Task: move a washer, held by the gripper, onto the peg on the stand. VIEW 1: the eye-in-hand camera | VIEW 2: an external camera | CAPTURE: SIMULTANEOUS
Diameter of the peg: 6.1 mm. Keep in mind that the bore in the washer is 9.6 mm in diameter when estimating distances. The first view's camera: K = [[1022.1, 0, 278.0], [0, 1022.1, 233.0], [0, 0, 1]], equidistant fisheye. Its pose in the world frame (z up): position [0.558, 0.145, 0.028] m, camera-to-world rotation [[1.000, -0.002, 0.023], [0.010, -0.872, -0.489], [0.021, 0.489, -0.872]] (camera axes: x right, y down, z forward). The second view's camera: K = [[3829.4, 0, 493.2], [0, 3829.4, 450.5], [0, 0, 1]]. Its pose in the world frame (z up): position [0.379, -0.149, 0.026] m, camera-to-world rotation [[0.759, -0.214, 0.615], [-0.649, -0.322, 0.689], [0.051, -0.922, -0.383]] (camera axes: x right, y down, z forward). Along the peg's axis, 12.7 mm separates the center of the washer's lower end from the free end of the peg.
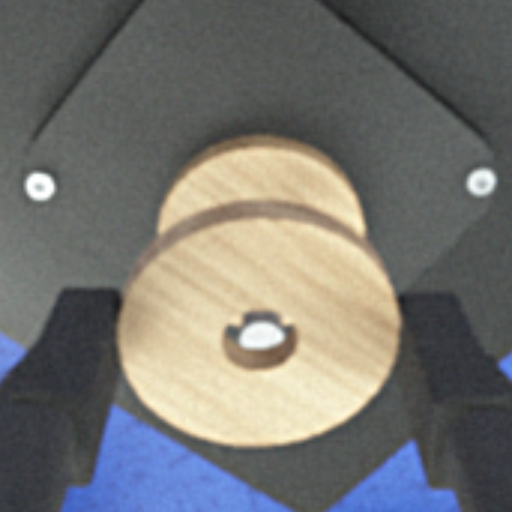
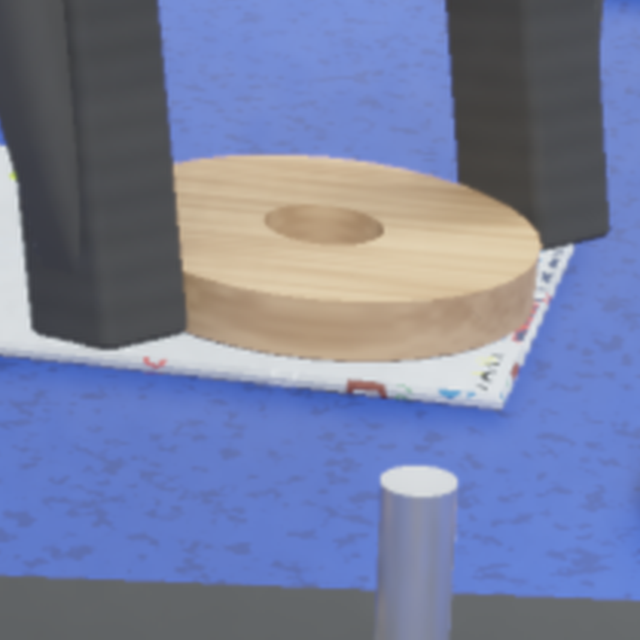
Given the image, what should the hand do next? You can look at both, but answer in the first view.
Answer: Tilt the washer's rear end 3 deg left, pivoting on its leading end. Shift the washer 12.6 mm farther from the camera. Then slide it straight on.
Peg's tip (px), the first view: (262, 340)
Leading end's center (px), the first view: (257, 317)
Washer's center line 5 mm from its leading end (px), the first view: (259, 341)
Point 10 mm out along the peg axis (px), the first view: (262, 383)
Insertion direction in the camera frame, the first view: [-0.02, -0.49, 0.87]
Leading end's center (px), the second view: (318, 284)
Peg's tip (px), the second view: (419, 481)
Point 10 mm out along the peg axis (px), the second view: (424, 362)
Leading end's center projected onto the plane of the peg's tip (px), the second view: (313, 431)
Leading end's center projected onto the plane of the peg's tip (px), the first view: (257, 265)
